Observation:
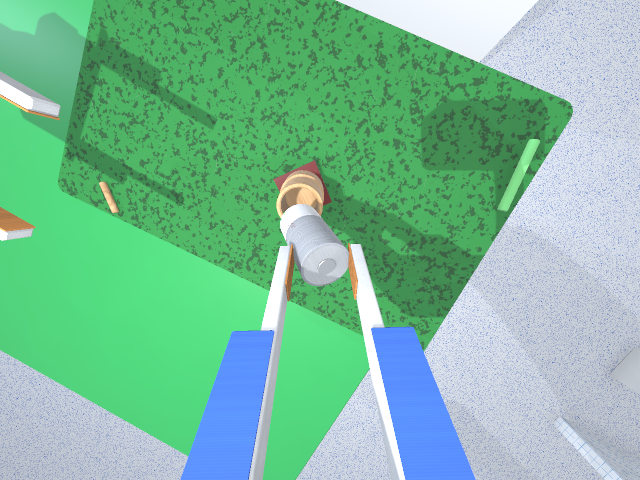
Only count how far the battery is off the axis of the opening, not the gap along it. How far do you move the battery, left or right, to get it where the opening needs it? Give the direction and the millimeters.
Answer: 2.7 mm left
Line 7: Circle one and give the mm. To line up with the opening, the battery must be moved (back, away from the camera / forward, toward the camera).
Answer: Forward, toward the camera, 7.6 mm
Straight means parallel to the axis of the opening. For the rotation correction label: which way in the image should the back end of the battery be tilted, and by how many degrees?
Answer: Left, 20°
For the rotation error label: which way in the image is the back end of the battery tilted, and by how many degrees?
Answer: Right, 20°
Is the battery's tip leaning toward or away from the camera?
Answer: It's leaning toward the camera.
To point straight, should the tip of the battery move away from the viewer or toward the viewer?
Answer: away
